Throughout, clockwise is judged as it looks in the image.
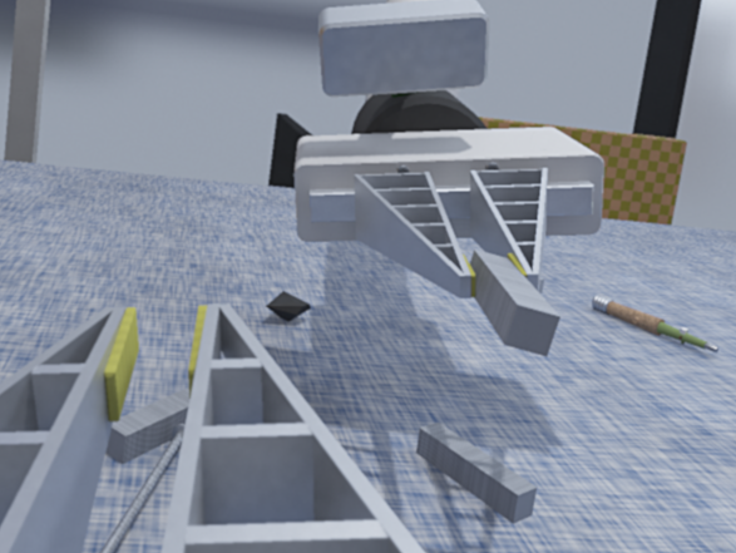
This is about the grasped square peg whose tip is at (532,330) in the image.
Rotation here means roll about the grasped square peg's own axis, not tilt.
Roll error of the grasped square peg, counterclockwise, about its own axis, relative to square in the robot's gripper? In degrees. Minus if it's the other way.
-18
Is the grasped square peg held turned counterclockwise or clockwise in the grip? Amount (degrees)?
Clockwise, 18°
